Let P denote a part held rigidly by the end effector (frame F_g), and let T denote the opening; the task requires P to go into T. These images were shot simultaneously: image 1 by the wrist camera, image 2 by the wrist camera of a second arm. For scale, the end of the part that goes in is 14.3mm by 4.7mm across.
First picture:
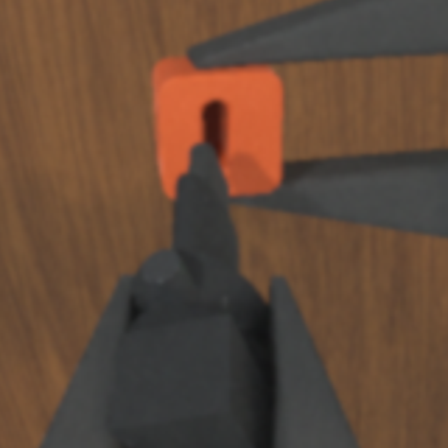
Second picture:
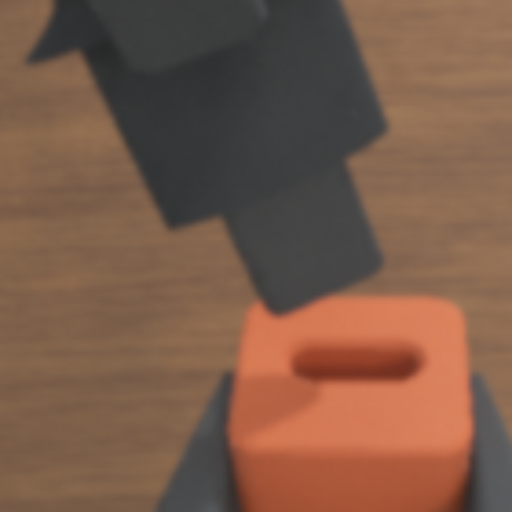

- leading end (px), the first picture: (209, 168)
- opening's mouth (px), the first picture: (216, 137)
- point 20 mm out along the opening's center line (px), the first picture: (233, 175)
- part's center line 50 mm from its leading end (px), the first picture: (205, 395)
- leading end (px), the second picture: (326, 287)
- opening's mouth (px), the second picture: (354, 359)
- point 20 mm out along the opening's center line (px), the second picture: (352, 219)
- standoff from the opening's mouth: 8.5 mm
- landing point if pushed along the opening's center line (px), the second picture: (328, 343)
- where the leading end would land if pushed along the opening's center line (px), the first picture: (204, 152)

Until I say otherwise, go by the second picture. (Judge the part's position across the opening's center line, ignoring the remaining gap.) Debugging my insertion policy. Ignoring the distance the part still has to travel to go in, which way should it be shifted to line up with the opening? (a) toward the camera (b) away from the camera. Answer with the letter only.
a

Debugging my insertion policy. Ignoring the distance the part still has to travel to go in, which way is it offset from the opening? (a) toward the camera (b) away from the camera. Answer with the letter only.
b

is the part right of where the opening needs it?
no

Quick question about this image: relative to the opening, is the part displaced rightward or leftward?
It's displaced leftward.

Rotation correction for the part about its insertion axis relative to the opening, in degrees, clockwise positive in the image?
+18.3

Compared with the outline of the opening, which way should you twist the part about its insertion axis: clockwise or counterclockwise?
Twist it clockwise.

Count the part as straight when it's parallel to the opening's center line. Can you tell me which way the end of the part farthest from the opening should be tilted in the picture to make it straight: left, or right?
Right

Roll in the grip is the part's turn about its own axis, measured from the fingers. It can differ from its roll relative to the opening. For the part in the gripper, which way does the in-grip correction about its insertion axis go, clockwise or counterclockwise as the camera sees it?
clockwise

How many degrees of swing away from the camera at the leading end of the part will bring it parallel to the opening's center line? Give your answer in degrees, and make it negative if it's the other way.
10.7

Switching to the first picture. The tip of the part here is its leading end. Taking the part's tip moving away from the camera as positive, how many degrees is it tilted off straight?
-16.0°

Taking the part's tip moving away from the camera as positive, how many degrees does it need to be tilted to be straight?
16.0°
